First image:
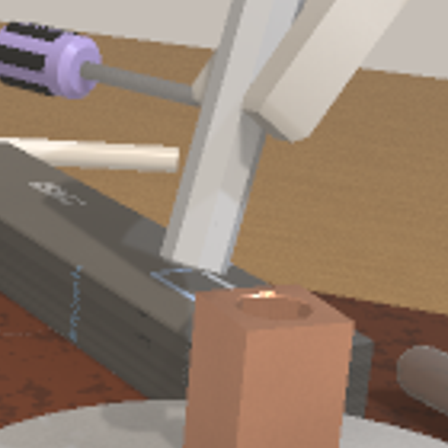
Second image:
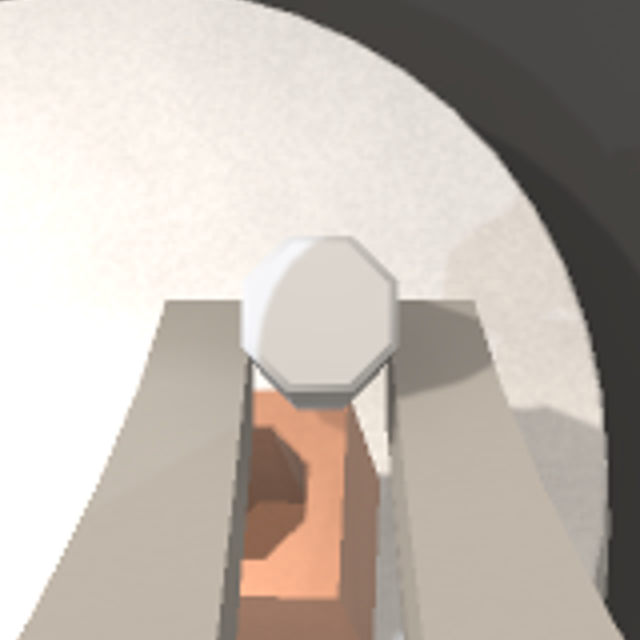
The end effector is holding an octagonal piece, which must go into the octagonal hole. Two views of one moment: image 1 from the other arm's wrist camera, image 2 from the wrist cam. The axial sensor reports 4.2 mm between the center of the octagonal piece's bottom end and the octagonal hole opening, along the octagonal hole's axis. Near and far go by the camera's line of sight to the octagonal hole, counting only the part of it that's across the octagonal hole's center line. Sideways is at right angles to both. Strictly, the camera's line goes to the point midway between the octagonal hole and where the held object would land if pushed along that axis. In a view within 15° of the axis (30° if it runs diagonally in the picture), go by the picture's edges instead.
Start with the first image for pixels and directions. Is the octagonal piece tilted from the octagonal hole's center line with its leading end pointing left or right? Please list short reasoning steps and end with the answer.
Leading end at (192, 267)
30 mm back along its center line: (253, 52)
If it were straight, that would be at (210, 47)
The difference has a component of 42.7 px right
At about 7.59 px/mm, that's 42.7 / 7.59 = 5.6 mm
Its top leans asin(5.6 / 30) = 11° that way, so its leading end points left
Final answer: Left
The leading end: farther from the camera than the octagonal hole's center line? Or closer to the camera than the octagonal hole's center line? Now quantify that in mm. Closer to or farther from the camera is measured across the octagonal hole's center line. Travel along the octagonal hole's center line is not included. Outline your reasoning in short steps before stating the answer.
The first image: leading end at (192, 267), octagonal hole at (273, 306)
The second image: leading end at (320, 351), octagonal hole at (239, 490)
Let g be the gap along the axis, d the offset away from the first image's camera, and s the offset to the right in the first image
s ≈ -11.5 mm
In the first image it looks 4.2 mm out along the axis: 0.95 g + 0.32 d + 0.01 s = 4.2
In the second image it looks 5.9 mm out along the axis: 0.32 g - 0.82 d - 0.47 s = 5.9
Solving: g = 4.2 mm, d = 1.0 mm
Final answer: 1.0 mm farther
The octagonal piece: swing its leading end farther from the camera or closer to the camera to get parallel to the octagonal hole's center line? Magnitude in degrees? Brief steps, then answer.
If it were straight, the octagonal piece would be seen about 72° from end-on
It's seen about 87° from end-on
Its top leans 87 - 72 = 15° farther from the camera, so its leading end points closer to the camera
Final answer: 15° farther
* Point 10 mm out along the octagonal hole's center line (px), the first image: (281, 236)
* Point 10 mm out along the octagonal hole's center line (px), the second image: (217, 452)
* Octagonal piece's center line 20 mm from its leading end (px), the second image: (320, 337)
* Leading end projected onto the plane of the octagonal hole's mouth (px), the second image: (326, 368)
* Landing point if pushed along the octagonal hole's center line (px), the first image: (189, 296)
